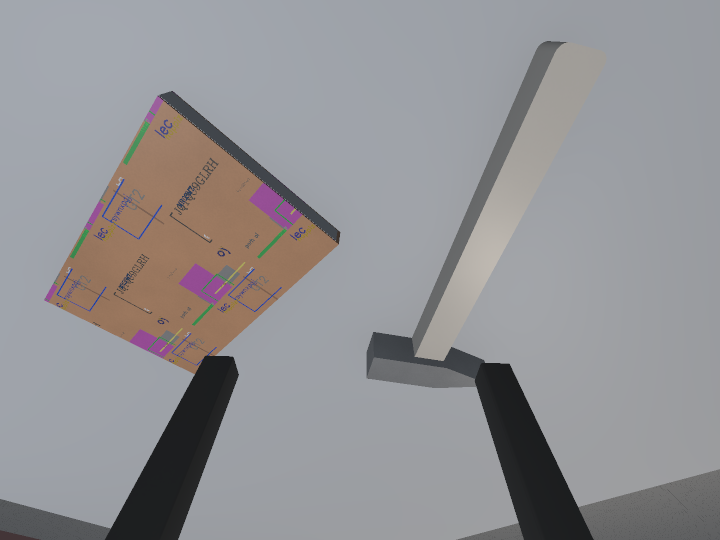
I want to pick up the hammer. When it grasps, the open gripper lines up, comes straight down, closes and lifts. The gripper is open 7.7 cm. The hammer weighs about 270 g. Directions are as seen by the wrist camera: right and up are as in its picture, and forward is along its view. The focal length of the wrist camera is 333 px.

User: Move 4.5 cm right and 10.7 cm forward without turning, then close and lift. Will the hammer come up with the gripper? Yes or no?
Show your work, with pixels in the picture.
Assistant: Open fingertips: [368, 318] and [488, 321]
Their height above the table: 0.3 cm
Way in: clear.
The fingers overlap it by 1.3 cm from their tips.
Width at the pads: 1.9 cm
Once gripped, the pads press on it about 5° from head-on.
Weight: about 270 g
Center of mass: [424, 350], 2.2 cm horizontally from the middle of where it's gripped
The pads can hold that.
Answer: Yes
